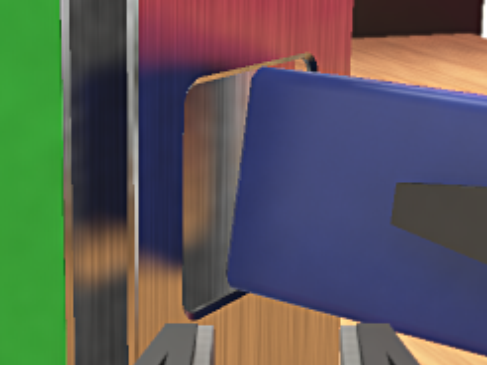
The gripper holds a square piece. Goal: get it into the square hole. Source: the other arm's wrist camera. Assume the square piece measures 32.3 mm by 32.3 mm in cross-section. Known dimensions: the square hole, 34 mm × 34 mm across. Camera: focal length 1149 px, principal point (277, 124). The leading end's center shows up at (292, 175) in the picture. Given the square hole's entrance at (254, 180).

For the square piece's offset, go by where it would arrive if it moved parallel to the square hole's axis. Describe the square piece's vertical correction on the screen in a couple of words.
Move it down
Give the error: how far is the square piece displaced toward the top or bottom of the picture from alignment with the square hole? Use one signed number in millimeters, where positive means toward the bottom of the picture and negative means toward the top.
-2.0 mm
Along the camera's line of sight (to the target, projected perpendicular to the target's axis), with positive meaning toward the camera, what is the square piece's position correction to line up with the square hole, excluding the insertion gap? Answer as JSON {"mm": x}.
{"mm": 4.5}
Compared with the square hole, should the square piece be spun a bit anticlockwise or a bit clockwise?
anticlockwise
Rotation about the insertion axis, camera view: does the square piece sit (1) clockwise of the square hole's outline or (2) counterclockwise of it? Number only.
1
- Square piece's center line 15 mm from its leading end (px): (378, 192)
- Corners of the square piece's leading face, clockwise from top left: (251, 73), (352, 83), (328, 262), (224, 279)
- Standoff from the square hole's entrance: 3.8 mm
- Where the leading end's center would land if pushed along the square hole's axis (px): (272, 171)
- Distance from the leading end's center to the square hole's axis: 4.9 mm
